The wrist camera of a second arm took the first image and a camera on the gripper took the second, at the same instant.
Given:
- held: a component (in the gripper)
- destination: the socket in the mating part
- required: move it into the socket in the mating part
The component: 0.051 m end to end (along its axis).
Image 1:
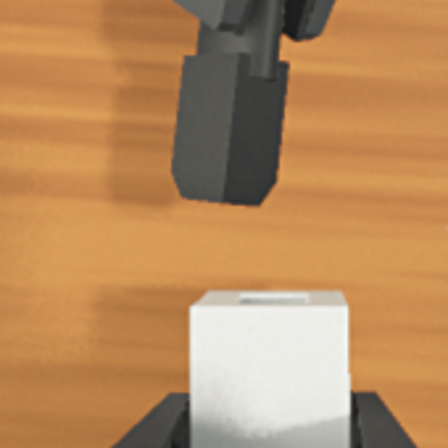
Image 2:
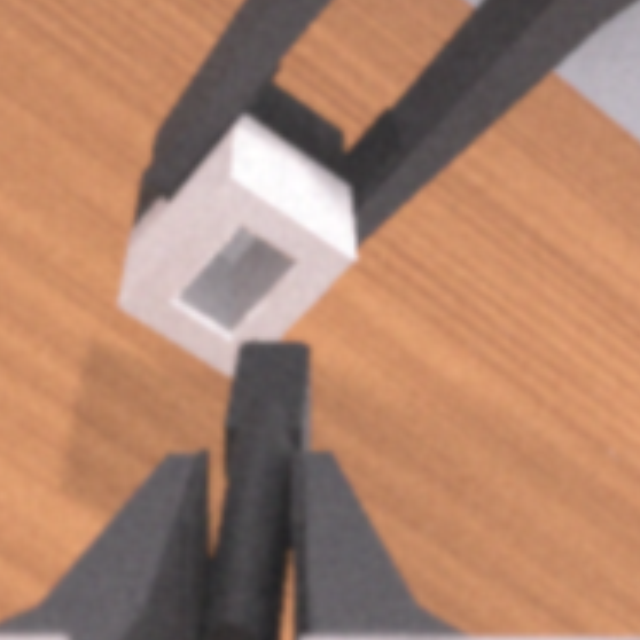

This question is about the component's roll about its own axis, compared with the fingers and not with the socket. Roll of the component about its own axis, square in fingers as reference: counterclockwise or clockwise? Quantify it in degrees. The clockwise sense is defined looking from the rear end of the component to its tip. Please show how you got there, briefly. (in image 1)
Across its tip, its midline runs from (201,201) to (238,204)
Square in the fingers, that would run from (201,201) to (238,204)
So it's rolled about 0°
Answer: 0°
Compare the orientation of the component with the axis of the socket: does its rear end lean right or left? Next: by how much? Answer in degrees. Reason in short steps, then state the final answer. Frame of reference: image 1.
Tip at (220,203)
20 mm back along its center line: (235,60)
If it were straight, that would be at (220,60)
The difference has a component of 15.3 px right
At about 7.15 px/mm, that's 15.3 / 7.15 = 2.1 mm
Its rear end leans asin(2.1 / 20) = 6° that way, so its tip points left
Answer: right, 6°
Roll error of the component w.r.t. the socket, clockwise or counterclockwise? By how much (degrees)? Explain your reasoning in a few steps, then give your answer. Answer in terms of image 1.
Across its tip, its midline runs from (201,201) to (238,204)
Matched to the socket, that would run from (197,200) to (242,205)
So it's rolled about 39° counterclockwise
Answer: counterclockwise, 39°
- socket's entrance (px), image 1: (272,298)
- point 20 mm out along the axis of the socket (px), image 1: (272,153)
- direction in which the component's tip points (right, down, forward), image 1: [-0.10, 0.99, -0.06]
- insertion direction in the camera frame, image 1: [0.00, 1.00, -0.07]
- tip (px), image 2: (278,375)
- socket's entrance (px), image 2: (235,283)
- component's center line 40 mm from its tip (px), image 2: (245,608)
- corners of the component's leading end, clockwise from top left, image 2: (252,339), (303,341), (304,411), (253,408)
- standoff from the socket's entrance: 13.1 mm
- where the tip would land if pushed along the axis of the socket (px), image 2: (278,312)
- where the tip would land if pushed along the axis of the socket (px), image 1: (219,298)
